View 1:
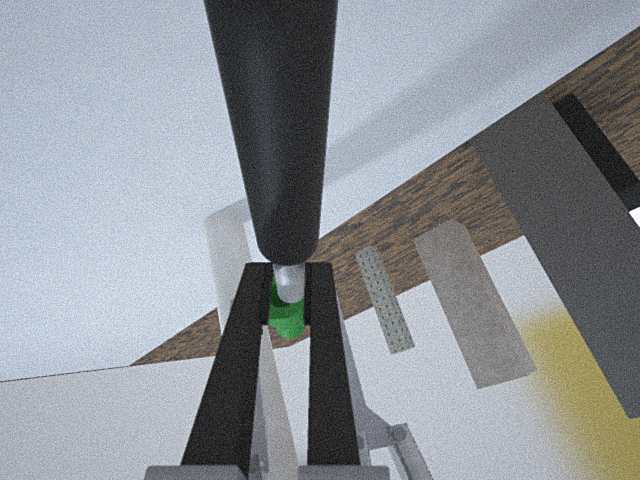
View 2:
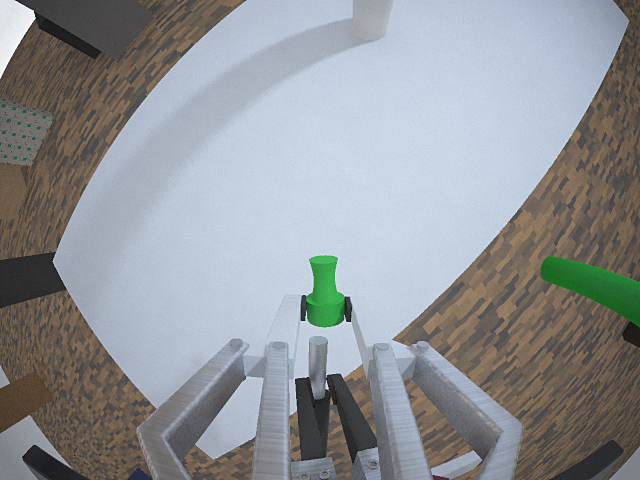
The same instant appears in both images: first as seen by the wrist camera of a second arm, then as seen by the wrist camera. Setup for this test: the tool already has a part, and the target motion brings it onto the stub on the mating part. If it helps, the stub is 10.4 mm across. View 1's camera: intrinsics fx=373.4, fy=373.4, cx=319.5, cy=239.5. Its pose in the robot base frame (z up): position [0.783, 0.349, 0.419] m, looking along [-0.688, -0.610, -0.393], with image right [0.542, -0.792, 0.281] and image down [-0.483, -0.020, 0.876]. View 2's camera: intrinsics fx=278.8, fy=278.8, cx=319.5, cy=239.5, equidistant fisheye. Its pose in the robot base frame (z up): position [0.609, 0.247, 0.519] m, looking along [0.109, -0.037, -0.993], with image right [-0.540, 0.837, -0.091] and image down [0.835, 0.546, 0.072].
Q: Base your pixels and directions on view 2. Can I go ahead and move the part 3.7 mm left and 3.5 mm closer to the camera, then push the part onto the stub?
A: Not yet. Swing the part's back end 4 degrees right and 5 degrees farther from the camera, pivoting on its leading end. Then make that move, and push it straight on.
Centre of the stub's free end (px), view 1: [291, 290]
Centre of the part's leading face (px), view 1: [281, 294]
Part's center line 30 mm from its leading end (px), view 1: [290, 320]
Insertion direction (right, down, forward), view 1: [0.04, -0.49, -0.87]
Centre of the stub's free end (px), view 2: [318, 340]
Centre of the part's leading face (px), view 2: [325, 318]
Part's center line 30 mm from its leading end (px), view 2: [323, 266]
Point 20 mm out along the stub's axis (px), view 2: [319, 307]
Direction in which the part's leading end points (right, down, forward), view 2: [0.05, 0.97, 0.22]
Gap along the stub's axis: 12.2 mm
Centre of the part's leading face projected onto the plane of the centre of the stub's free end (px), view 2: [325, 337]
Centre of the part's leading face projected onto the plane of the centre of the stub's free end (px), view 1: [280, 283]
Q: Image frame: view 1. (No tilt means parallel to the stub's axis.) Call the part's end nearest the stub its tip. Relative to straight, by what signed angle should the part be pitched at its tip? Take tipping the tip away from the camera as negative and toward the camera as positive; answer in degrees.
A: +4°
